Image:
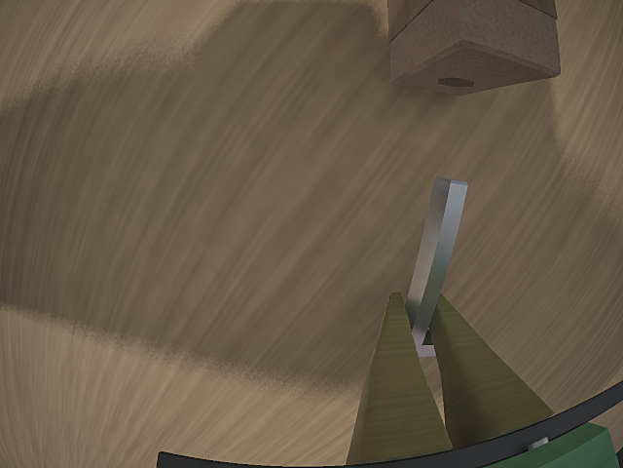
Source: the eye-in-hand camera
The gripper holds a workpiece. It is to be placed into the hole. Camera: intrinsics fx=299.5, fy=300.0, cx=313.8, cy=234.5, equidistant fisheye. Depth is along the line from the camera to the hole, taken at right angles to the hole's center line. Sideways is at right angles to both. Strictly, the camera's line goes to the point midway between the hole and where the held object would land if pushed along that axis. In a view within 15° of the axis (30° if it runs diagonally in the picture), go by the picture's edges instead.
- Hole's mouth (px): [455, 82]
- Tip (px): [451, 178]
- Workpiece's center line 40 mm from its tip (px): [418, 313]
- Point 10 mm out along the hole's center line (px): [454, 121]
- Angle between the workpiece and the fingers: 71 degrees
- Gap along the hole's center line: 24 mm
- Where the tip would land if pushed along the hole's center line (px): [455, 82]
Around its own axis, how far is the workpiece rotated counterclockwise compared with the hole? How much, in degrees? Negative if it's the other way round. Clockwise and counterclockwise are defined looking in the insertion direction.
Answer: 1
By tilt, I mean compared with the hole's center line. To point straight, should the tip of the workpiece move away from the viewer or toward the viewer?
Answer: away
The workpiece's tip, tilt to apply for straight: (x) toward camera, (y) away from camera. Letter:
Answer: y
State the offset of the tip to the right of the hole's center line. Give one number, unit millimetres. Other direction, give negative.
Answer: 0
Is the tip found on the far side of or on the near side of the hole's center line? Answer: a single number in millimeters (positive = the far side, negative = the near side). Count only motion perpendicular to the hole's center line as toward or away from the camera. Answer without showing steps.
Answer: 0
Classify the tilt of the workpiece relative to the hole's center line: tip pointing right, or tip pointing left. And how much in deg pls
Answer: Right, 6 degrees
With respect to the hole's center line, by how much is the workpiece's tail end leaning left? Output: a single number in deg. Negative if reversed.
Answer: 6
